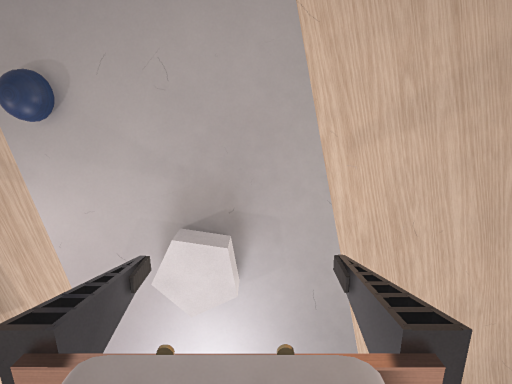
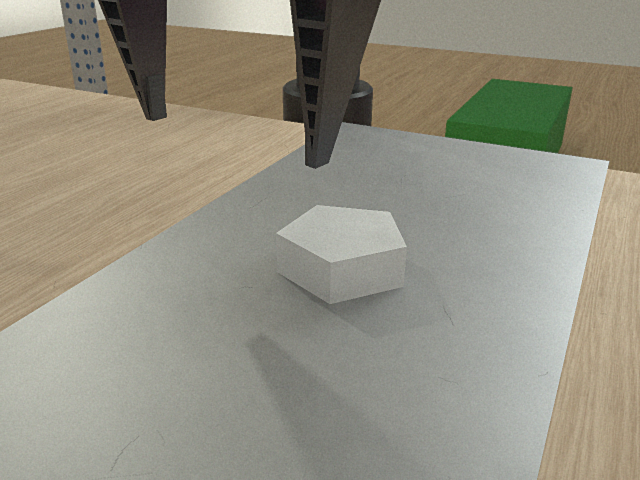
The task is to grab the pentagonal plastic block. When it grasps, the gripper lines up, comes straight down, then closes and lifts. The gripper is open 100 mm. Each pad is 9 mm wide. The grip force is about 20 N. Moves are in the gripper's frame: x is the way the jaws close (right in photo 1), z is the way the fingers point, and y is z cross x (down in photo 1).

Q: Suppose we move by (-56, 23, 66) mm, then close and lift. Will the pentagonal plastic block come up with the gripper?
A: Yes
